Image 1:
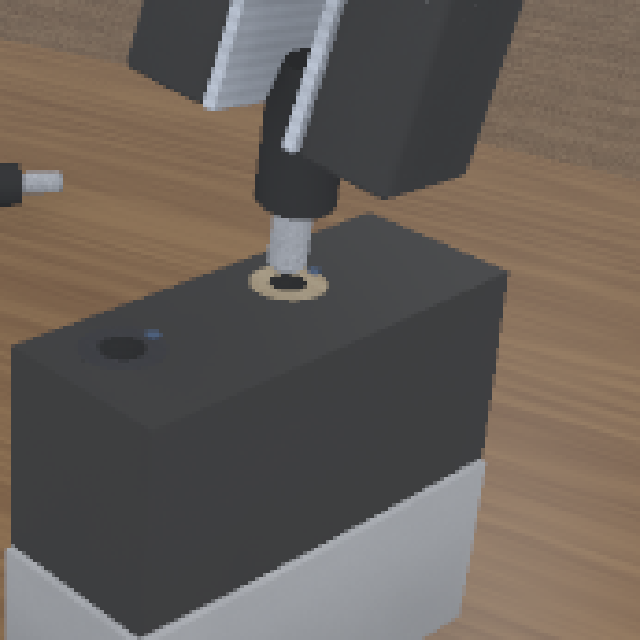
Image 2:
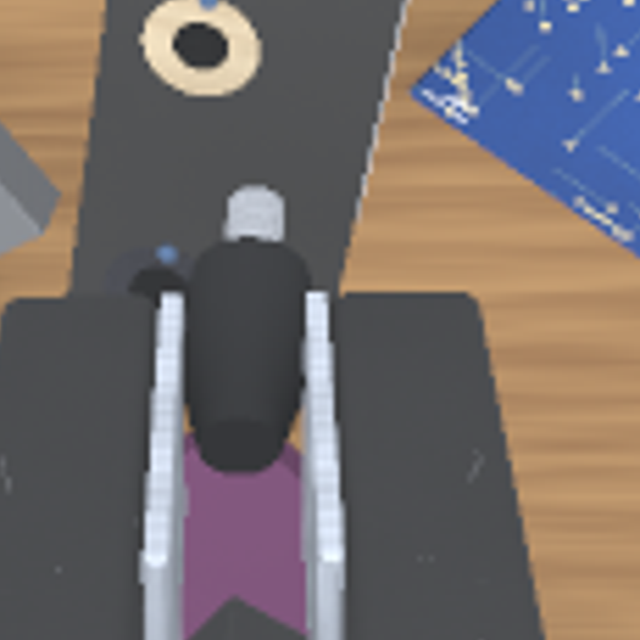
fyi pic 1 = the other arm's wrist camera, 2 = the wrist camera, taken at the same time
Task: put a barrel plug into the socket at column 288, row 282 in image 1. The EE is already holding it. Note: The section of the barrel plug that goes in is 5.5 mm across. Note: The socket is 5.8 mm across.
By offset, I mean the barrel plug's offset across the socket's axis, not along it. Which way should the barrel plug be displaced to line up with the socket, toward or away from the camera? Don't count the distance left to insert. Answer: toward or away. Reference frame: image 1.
away
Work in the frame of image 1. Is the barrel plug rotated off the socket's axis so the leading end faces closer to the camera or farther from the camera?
farther
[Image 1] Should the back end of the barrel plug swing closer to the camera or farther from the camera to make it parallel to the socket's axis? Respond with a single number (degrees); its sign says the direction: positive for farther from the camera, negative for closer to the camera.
8
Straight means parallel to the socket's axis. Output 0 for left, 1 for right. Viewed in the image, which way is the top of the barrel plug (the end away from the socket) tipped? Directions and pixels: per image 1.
1
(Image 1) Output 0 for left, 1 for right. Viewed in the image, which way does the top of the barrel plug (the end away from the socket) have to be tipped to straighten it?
0
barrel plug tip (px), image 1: (285, 266)
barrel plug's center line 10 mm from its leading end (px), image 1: (294, 204)
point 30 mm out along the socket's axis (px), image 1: (299, 89)
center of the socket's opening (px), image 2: (200, 46)
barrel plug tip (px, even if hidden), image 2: (256, 202)
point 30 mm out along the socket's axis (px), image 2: (133, 233)
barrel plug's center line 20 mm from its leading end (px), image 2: (246, 350)
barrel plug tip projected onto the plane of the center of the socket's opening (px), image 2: (271, 148)
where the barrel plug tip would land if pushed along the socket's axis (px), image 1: (281, 324)
